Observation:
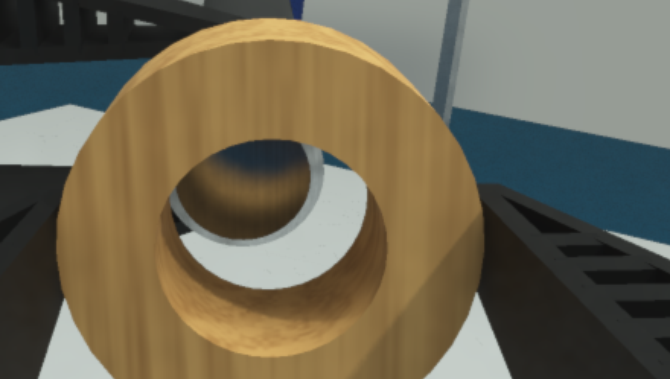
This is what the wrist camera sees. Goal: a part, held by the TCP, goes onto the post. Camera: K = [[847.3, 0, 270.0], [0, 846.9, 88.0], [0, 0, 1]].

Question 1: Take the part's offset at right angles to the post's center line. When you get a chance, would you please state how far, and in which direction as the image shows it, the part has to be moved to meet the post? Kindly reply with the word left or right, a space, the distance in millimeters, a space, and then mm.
left 3.4 mm
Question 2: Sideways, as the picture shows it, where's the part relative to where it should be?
Too far right
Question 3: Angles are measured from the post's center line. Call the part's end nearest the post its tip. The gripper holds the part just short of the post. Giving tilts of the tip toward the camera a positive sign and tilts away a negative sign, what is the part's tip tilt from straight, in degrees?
-4°
